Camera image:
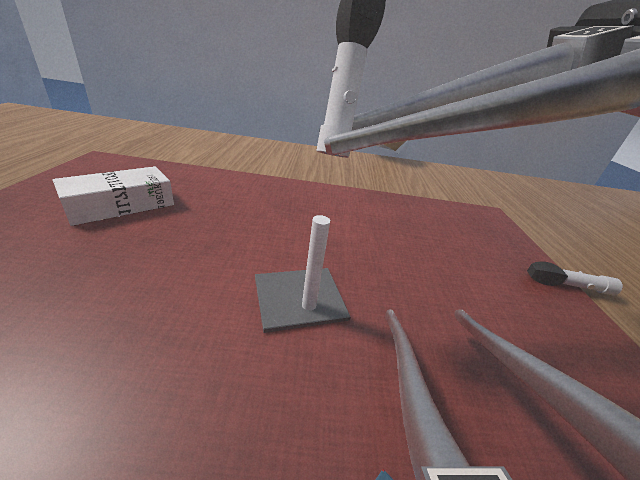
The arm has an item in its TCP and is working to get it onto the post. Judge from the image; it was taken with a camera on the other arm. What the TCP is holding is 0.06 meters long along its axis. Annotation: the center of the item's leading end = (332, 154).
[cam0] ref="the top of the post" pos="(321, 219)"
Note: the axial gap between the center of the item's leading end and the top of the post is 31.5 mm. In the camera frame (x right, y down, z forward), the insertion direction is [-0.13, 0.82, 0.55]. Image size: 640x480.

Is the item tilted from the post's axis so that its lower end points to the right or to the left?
Left
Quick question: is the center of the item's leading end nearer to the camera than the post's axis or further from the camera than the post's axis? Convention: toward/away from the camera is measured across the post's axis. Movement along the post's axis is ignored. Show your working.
Lower end at (332, 154), post at (321, 219)
Gap along the axis ≈ 31.5 mm
Pushed straight on, it lands at (322, 224)
Its miss has a component of 4.4 px nearer to the camera
Scale that way ≈ 1.09 px/mm
Offset = 4.4 / 1.09 = 4.0 mm
Answer: Nearer
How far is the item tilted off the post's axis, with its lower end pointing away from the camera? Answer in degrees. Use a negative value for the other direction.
-20
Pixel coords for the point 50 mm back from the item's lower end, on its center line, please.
(360, 8)
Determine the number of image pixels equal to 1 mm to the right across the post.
2.2
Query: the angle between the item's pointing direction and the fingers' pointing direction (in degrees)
66 degrees
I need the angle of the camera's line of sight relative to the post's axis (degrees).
61 degrees
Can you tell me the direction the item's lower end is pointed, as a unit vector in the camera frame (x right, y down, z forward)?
[-0.19, 0.95, 0.23]
